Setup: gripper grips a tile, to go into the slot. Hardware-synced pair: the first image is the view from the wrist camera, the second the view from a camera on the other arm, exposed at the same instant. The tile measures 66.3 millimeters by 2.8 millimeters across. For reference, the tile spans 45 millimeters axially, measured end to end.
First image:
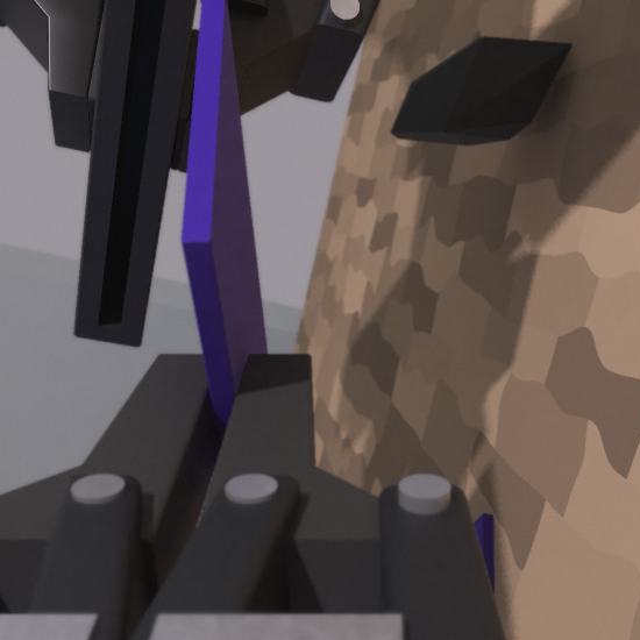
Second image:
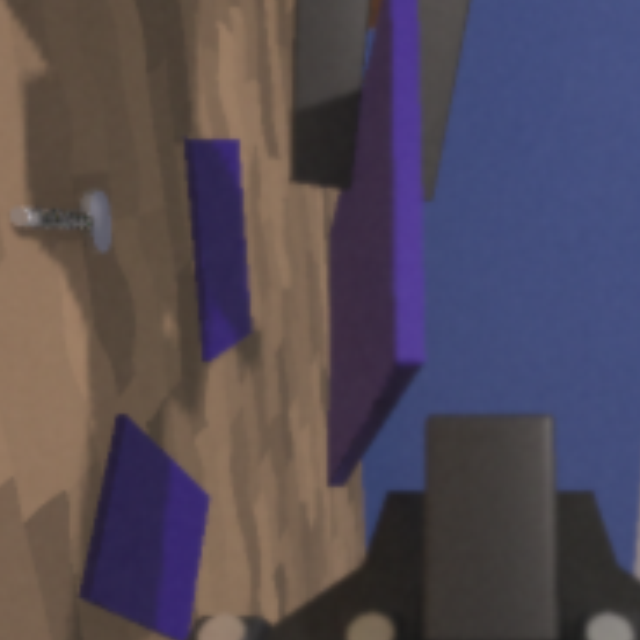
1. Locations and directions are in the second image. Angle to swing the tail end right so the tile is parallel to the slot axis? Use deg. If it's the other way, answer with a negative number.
+2
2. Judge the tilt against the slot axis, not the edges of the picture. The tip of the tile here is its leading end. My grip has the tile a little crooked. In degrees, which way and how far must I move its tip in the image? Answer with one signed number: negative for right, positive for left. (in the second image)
2°
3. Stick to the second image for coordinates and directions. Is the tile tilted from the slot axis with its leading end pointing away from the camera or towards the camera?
Towards
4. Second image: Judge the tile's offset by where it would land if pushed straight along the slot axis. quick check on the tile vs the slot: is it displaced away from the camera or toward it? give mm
away from the camera, 1.4 mm
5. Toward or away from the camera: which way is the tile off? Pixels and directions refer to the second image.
Away from the camera
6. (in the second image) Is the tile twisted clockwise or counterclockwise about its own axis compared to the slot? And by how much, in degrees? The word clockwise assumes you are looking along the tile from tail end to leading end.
16 degrees counterclockwise
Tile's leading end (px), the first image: [240, 199]
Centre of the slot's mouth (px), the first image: [130, 161]
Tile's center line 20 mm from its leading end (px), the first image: [237, 296]
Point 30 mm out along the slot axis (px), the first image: [101, 297]
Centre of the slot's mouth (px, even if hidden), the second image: [490, 466]
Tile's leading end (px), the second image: [363, 441]
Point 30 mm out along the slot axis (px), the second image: [490, 244]
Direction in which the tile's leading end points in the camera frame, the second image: [0.04, 0.97, -0.24]
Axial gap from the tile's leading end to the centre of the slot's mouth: 3.3 mm
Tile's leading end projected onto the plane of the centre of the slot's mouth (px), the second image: [362, 466]
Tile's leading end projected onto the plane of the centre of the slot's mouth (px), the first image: [241, 186]
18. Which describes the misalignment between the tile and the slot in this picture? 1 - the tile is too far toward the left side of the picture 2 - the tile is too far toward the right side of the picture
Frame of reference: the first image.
2
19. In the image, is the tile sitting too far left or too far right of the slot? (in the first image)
Right
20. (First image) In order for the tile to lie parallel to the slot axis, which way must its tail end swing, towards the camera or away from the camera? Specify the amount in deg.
4 degrees towards
